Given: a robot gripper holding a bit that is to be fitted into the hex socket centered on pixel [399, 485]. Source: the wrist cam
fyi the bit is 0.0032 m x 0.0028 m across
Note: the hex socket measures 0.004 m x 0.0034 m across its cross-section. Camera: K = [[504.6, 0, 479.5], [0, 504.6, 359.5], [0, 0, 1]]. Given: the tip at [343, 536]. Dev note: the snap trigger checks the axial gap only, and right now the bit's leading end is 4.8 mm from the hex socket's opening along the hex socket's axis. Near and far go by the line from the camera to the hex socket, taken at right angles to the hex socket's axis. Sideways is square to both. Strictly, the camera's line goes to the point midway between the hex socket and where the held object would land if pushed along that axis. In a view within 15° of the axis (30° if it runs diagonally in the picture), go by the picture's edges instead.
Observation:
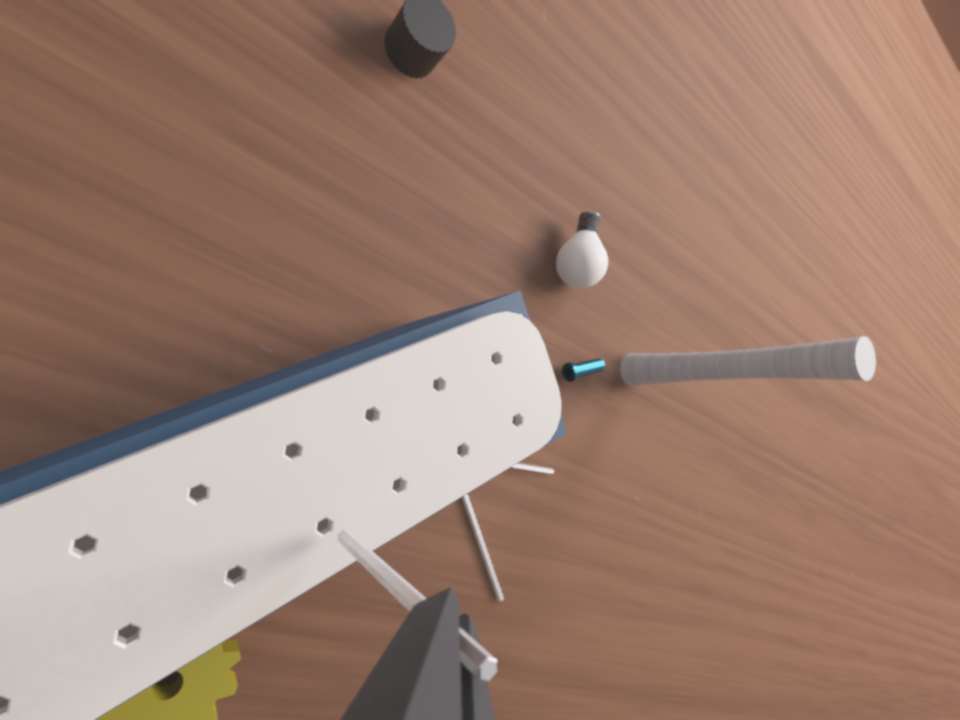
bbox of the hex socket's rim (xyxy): [392, 478, 405, 493]
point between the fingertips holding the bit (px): [445, 611]
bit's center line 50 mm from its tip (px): [451, 635]
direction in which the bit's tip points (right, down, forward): [-0.55, 0.00, 0.84]
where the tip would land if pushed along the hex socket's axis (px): [337, 531]
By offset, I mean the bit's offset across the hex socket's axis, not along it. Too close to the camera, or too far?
Too close.
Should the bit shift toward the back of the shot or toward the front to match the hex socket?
Toward the back
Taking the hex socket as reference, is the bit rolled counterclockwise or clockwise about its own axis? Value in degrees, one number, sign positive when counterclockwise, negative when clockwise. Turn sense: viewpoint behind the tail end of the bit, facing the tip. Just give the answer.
10.2
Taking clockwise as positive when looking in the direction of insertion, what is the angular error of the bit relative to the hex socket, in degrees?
-10.2°
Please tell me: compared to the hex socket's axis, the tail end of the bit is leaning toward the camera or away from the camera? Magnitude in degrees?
away, 2.8°
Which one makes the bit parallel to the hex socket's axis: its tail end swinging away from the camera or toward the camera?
toward
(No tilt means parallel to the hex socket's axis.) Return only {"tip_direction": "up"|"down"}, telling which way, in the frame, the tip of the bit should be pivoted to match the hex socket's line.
{"tip_direction": "down"}
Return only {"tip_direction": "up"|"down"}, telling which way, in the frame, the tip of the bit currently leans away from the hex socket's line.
{"tip_direction": "up"}
